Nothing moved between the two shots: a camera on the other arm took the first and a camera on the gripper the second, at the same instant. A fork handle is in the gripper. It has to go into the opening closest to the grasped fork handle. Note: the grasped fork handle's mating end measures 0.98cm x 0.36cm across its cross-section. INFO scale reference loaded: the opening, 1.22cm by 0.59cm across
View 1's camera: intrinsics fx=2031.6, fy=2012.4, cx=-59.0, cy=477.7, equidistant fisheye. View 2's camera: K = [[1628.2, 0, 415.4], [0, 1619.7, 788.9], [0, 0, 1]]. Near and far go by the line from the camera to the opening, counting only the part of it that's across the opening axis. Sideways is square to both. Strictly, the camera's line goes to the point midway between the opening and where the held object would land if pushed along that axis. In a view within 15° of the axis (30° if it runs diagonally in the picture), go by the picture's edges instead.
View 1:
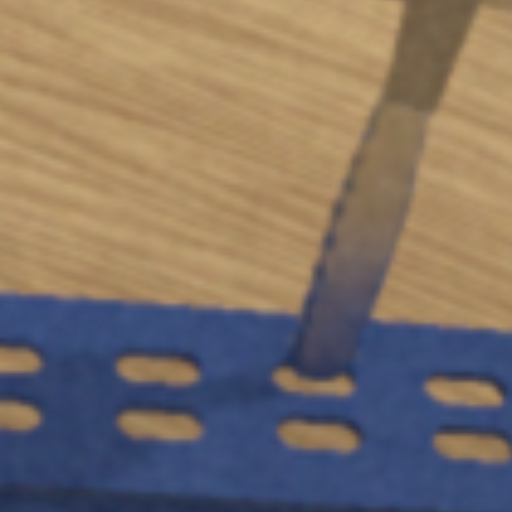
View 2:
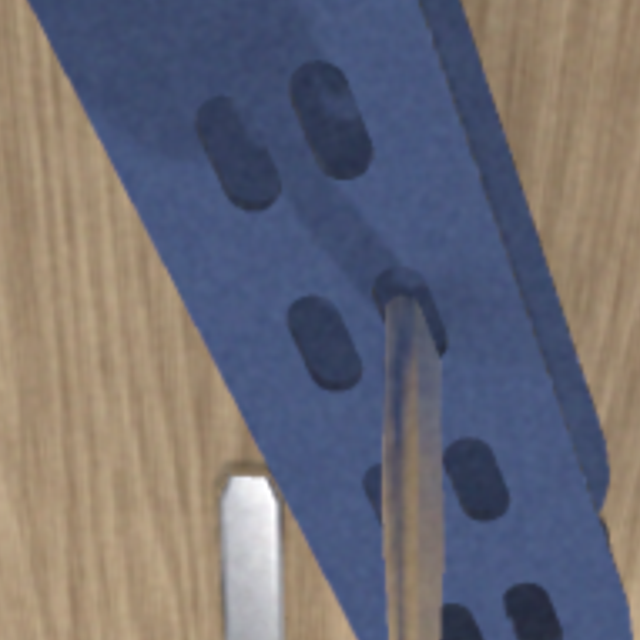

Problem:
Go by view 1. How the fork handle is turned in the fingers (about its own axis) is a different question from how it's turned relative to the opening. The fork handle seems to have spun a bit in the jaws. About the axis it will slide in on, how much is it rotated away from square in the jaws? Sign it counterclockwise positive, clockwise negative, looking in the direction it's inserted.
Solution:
20°
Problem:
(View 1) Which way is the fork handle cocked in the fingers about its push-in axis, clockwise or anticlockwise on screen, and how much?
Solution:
anticlockwise, 20°
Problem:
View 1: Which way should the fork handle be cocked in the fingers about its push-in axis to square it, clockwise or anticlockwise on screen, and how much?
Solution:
clockwise, 20°
